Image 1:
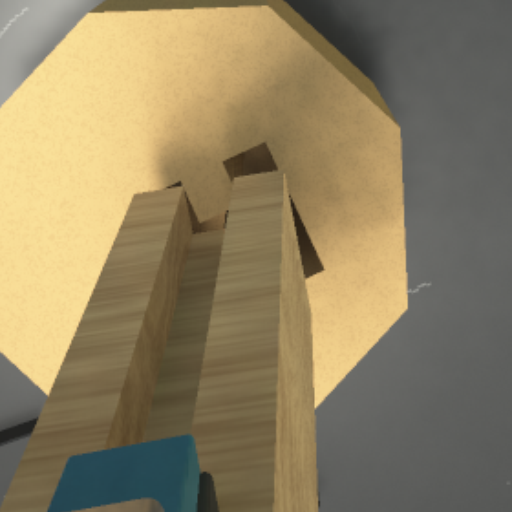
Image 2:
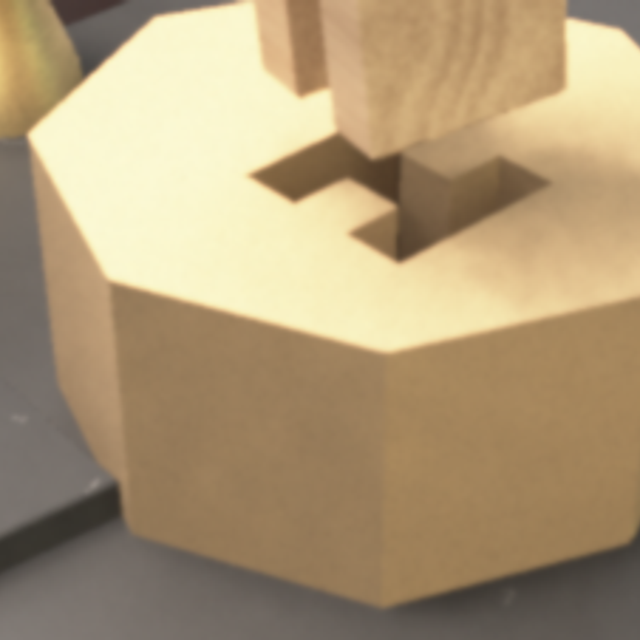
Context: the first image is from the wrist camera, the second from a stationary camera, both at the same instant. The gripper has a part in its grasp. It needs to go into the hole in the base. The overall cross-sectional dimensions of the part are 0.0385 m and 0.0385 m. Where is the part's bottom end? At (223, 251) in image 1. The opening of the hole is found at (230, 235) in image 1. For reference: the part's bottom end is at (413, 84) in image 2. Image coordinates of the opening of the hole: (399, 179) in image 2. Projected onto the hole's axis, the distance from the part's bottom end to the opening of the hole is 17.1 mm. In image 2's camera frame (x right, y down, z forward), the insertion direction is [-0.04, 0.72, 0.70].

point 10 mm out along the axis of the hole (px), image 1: (229, 250)
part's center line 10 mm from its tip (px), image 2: (408, 30)
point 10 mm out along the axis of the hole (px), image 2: (400, 128)
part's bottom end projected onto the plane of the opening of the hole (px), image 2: (411, 172)
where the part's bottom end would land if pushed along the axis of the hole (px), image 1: (225, 225)
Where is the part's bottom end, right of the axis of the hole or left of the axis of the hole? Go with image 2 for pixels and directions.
right
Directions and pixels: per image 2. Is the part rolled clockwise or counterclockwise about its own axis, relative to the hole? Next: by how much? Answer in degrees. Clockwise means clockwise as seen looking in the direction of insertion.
14° clockwise
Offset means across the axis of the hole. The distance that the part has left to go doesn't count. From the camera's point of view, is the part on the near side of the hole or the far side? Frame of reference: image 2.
The far side.
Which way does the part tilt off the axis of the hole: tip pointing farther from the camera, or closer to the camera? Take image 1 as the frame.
closer
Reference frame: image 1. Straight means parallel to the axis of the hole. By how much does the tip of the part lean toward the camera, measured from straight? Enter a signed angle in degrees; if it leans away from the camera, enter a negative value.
5°
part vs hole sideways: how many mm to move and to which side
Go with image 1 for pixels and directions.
2 mm, right
